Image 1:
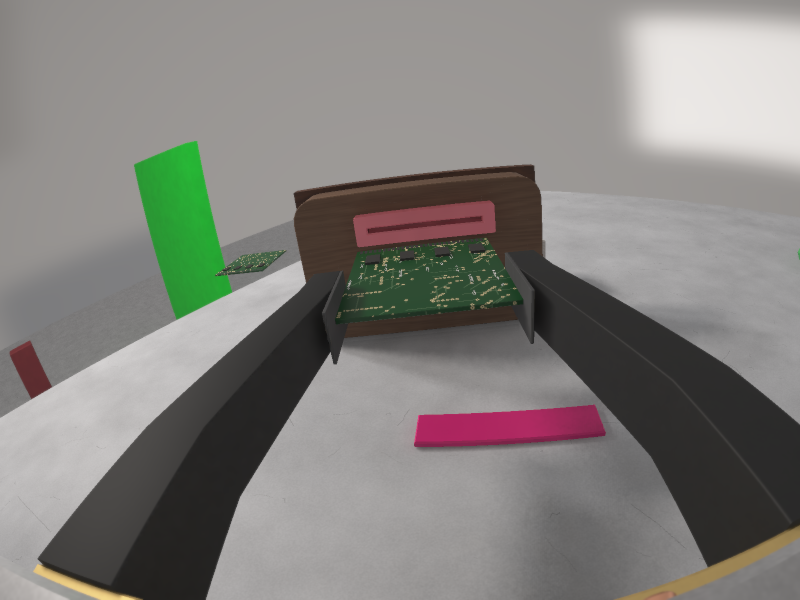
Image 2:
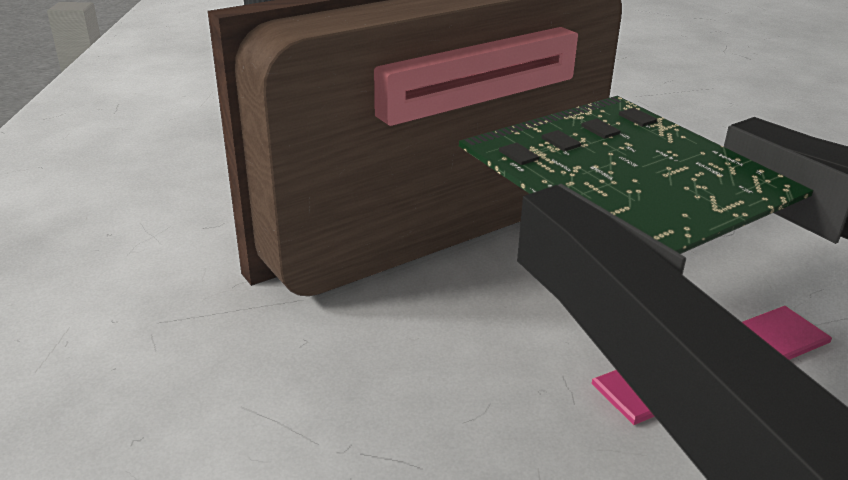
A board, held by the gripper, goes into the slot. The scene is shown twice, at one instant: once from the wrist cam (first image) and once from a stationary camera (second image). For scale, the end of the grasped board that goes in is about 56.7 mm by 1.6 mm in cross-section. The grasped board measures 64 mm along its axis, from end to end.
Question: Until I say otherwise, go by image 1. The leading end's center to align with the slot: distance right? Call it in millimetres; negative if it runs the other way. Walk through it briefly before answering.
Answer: Leading end at (422, 245), slot at (425, 224)
Gap along the axis ≈ 27.6 mm
Pushed straight in, it lands at (420, 230)
Its miss has a component of 4.8 px left
Scale that way ≈ 2.02 px/mm
Offset = 4.8 / 2.02 = 2.4 mm
=> 2.4
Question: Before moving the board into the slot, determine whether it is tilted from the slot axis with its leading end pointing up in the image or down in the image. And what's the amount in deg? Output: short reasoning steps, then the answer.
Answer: Leading end at (422, 245)
50 mm back along its center line: (427, 293)
If it were straight, that would be at (427, 289)
The difference has a component of 3.9 px down in the image
At about 2.86 px/mm, that's 3.9 / 2.86 = 1.4 mm
Its tail end leans asin(1.4 / 50) = 2° that way, so its leading end points up in the image
=> Up, 2°
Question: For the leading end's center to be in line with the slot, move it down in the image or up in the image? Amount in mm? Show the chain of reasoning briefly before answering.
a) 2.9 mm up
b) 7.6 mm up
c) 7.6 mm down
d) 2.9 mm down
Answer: Leading end at (422, 245), slot at (425, 224)
Gap along the axis ≈ 27.6 mm
Pushed straight in, it lands at (420, 230)
Its miss has a component of 5.7 px down in the image
Scale that way ≈ 1.95 px/mm
Offset = 5.7 / 1.95 = 2.9 mm
=> a
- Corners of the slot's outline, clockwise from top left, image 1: (367, 229), (482, 216), (482, 221), (368, 234)
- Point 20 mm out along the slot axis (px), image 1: (426, 235)
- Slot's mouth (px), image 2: (488, 76)
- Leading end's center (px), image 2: (542, 119)
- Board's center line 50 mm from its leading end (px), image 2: (686, 199)
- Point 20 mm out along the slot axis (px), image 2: (532, 98)
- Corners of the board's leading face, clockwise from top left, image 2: (461, 139), (614, 95), (613, 100), (460, 145)
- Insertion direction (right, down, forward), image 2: [-0.56, -0.45, 0.70]
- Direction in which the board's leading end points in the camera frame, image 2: [-0.56, -0.47, 0.69]
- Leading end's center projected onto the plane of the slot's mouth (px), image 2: (480, 86)
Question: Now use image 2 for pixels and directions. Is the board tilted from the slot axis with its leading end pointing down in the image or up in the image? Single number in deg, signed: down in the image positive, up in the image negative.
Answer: -1
